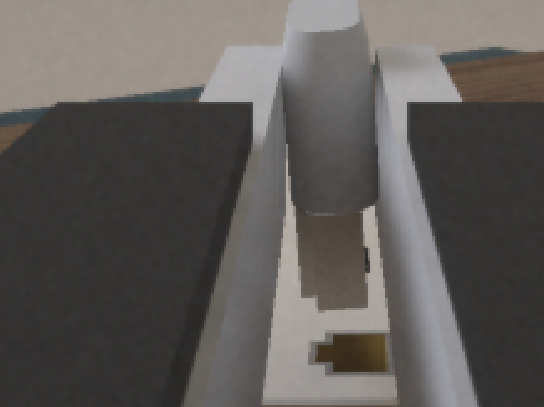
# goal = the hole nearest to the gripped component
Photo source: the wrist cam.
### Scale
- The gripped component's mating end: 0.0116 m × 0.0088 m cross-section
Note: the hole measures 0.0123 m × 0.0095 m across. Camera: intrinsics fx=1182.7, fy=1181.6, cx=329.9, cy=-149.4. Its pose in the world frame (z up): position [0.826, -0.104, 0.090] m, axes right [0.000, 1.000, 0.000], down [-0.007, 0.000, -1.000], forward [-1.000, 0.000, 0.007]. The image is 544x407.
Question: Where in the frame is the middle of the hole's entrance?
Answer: [359, 353]
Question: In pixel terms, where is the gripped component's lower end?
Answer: [342, 286]
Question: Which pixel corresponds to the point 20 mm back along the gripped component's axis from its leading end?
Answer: [332, 148]
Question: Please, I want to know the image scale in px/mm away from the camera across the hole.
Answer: 3.1
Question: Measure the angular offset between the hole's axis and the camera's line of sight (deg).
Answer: 67.4
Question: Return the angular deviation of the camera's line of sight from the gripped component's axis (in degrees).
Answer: 58.5
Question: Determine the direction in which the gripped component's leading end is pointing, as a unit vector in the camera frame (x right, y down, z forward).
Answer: [0.07, 0.98, 0.20]
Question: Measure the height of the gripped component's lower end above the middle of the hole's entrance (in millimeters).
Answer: 8.7
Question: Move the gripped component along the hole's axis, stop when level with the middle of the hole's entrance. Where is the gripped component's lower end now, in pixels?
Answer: [342, 350]
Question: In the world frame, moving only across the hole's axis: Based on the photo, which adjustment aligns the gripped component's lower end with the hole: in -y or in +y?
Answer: +y
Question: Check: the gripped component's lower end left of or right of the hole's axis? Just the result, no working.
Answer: left
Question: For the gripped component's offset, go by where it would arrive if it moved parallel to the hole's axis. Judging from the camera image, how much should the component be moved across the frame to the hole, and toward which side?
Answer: 2.4 mm toward the right
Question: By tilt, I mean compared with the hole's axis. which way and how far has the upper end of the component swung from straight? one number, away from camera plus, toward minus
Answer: -11.7°
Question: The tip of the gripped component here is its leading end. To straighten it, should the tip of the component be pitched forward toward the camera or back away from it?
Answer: The tip should be pitched forward toward the camera.
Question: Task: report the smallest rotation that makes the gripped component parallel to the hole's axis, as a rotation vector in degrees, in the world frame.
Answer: [-4, -12, 0]
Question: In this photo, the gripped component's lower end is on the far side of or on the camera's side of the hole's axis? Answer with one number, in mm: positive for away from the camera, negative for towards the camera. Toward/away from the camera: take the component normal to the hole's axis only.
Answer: 0.7
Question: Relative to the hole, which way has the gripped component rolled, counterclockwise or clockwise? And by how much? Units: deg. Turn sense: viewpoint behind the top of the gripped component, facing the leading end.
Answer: 0.0°
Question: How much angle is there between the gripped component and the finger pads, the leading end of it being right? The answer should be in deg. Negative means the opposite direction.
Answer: 3.7
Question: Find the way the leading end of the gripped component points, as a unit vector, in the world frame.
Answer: [-0.20, 0.07, -0.98]
